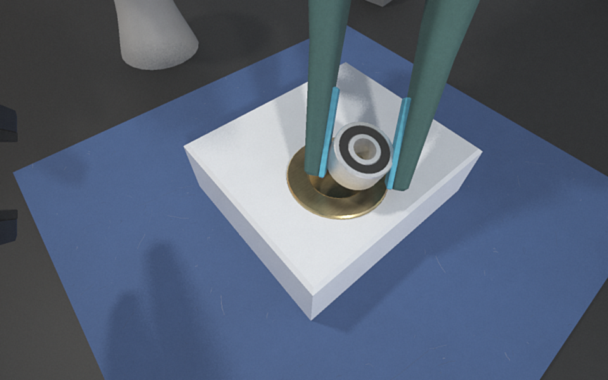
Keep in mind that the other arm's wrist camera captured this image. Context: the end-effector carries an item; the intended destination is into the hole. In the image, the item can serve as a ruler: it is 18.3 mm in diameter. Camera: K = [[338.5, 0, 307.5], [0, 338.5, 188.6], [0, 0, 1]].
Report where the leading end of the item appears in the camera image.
[354, 162]
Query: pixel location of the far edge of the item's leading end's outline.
[359, 138]
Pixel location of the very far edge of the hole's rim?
[341, 152]
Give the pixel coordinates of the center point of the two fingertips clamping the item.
[354, 180]
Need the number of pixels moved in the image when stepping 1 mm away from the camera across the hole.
2.3
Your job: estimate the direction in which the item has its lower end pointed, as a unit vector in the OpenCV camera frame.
[-0.21, 0.36, 0.91]
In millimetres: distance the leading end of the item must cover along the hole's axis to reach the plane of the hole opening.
8.6 mm
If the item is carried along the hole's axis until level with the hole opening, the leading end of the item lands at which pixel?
[351, 179]
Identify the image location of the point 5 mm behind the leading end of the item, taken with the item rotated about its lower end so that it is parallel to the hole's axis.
[356, 151]
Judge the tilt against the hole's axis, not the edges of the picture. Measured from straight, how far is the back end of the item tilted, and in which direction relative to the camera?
12°, toward the camera
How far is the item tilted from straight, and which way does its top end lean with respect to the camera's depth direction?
12 degrees, top end toward the camera
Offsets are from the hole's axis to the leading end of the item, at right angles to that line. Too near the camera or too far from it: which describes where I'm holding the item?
Too near the camera.
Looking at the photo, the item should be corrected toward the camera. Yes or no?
No
